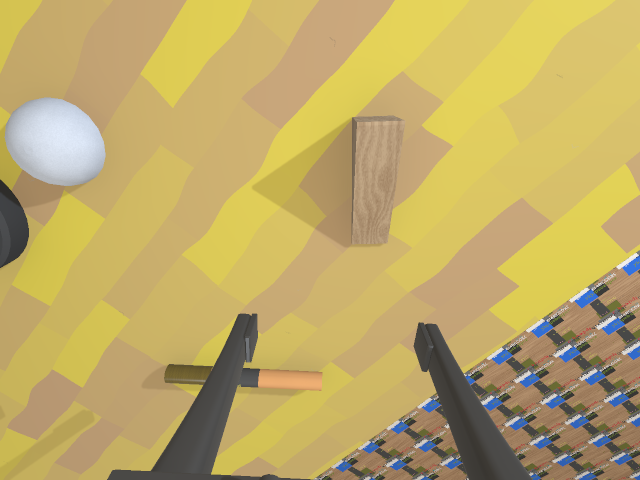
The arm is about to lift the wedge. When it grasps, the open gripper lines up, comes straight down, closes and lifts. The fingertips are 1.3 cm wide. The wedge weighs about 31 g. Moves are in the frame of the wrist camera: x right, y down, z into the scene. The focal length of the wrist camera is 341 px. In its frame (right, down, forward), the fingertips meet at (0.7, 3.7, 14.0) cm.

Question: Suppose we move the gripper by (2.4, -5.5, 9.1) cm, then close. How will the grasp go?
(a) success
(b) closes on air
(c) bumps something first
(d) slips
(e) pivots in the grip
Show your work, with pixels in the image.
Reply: Open fingertips: (317, 210) and (413, 215)
Their height above the table: 2.1 cm
Way in: clear.
Between the pads: nothing. They close 0.4 cm short of it.
Answer: b

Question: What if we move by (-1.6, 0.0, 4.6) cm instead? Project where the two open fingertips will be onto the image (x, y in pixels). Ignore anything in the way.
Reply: (243, 304) and (361, 310)

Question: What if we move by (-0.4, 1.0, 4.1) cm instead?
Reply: (264, 325) and (386, 331)

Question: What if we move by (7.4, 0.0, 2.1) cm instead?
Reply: (422, 314) and (559, 321)

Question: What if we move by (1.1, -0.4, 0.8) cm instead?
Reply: (286, 311) and (436, 319)

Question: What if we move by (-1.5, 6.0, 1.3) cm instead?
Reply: (228, 452) and (373, 459)

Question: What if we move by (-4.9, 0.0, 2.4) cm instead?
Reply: (163, 313) and (299, 320)

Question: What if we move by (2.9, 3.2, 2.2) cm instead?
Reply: (327, 380) and (463, 387)
